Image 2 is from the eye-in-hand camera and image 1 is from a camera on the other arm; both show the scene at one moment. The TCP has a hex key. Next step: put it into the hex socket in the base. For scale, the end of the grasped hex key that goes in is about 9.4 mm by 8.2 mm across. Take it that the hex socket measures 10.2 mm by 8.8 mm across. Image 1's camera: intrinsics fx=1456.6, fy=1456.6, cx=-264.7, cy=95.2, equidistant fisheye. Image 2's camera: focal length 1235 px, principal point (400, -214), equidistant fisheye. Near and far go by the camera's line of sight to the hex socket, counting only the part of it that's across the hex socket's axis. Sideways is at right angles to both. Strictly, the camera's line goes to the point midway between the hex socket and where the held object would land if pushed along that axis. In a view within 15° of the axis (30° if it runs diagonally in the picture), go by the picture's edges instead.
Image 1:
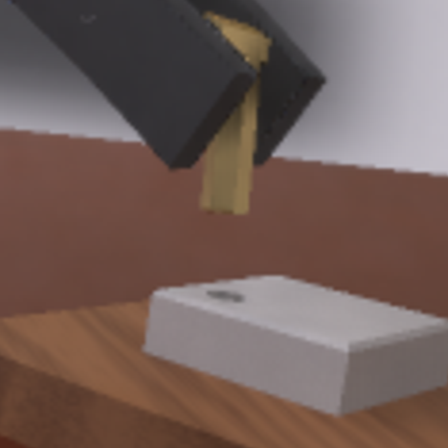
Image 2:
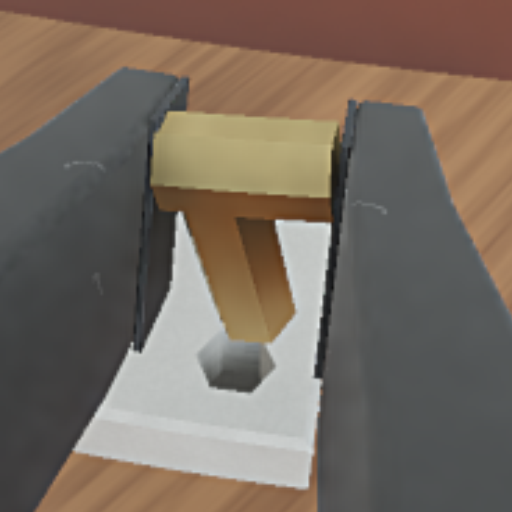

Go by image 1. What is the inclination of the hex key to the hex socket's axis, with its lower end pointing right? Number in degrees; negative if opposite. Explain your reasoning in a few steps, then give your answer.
Lower end at (223, 213)
30 mm back along its center line: (237, 60)
If it were straight, that would be at (243, 59)
The difference has a component of 5.6 px left
At about 5.06 px/mm, that's 5.6 / 5.06 = 1.1 mm
Its rear end leans asin(1.1 / 30) = 2° that way, so its lower end points right
So: 2
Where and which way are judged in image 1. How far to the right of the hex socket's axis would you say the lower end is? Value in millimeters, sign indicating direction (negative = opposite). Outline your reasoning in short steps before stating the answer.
Lower end at (223, 213), hex socket at (228, 296)
Gap along the axis ≈ 16.3 mm
Pushed straight in, it lands at (211, 294)
Its miss has a component of 16.5 px left
Scale that way ≈ 5.01 px/mm
Offset = 16.5 / 5.01 = 3.3 mm
So: -3.3
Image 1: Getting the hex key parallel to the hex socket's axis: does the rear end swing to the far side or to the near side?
Near side
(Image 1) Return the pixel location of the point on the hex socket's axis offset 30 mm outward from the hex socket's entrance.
(249, 145)
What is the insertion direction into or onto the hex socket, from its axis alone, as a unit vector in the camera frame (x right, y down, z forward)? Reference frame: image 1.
[-0.09, 0.99, 0.10]
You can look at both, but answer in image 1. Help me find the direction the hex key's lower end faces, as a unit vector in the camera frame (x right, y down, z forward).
[-0.12, 0.99, -0.08]
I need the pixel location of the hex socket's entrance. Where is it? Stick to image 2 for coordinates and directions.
(235, 360)
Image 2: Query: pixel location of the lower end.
(256, 312)
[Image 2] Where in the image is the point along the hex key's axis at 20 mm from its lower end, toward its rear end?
(231, 229)
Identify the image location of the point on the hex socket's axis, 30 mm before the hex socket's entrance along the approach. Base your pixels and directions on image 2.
(236, 226)
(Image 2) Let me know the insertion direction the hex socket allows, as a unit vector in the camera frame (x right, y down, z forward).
[-0.10, 0.83, 0.56]
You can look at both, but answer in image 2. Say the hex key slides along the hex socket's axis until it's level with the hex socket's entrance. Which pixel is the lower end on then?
(254, 378)
